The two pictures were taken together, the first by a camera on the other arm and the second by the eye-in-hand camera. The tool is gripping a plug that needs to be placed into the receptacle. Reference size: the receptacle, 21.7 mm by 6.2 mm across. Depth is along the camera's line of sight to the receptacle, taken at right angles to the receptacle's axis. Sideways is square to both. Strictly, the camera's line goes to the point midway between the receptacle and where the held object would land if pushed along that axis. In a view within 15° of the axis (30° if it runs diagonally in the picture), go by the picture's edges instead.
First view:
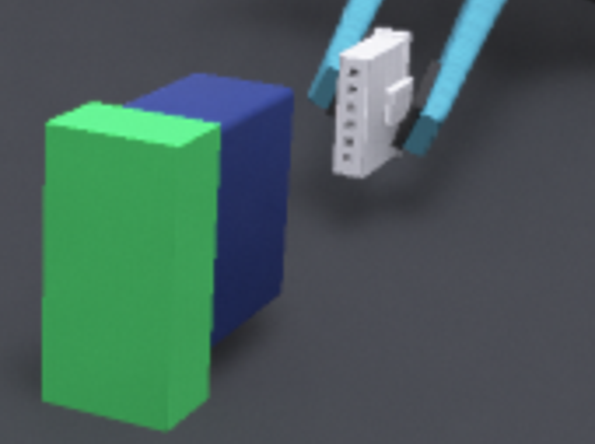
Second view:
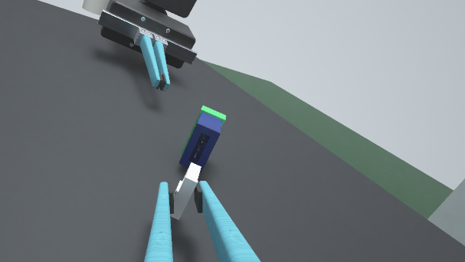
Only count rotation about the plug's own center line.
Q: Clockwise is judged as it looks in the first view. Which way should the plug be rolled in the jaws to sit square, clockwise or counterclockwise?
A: clockwise

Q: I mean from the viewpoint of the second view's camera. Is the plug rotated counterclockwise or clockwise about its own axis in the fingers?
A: clockwise

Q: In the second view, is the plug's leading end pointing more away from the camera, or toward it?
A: away
